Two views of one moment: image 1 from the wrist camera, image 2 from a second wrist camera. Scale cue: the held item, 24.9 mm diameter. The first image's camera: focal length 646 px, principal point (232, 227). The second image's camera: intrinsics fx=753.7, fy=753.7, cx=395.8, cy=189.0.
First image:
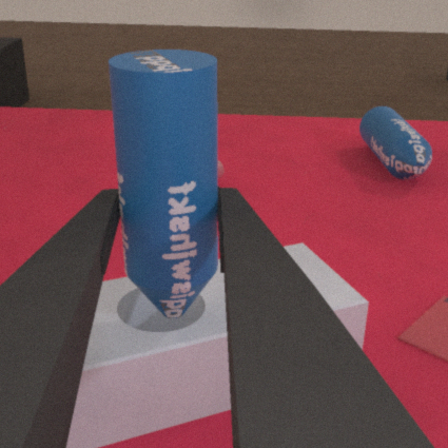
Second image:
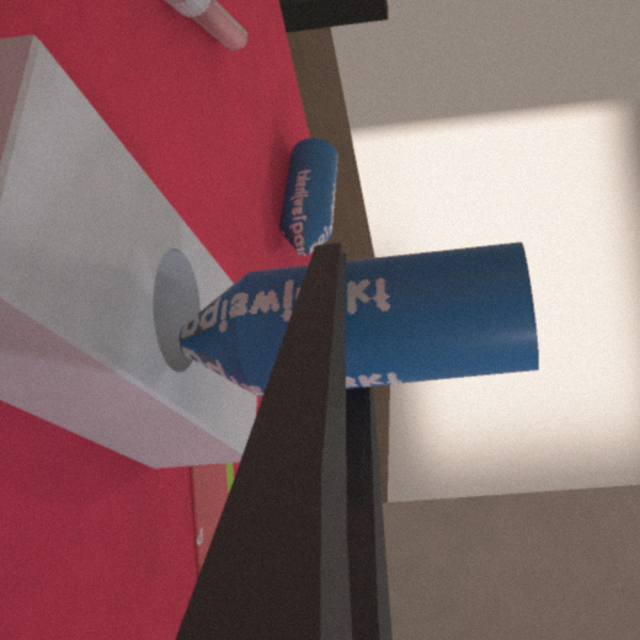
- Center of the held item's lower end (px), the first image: (173, 312)
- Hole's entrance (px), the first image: (161, 306)
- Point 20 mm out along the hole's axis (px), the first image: (159, 244)
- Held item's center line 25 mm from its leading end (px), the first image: (170, 232)
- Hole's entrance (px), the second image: (178, 309)
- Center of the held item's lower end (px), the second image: (185, 340)
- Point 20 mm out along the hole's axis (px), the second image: (273, 300)
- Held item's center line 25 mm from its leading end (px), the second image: (305, 327)
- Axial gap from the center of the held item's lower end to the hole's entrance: 1.3 mm
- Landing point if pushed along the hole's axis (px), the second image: (178, 340)
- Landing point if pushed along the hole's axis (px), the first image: (173, 316)

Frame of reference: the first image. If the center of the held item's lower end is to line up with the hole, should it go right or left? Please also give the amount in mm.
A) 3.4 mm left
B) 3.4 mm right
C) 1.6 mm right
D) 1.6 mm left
A

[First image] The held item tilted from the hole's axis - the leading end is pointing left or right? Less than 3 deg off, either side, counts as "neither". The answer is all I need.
neither

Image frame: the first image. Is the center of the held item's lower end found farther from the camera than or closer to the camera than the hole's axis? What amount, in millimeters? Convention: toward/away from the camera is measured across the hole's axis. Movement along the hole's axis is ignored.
5.4 mm closer

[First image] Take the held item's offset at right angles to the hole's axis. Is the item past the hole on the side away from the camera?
No
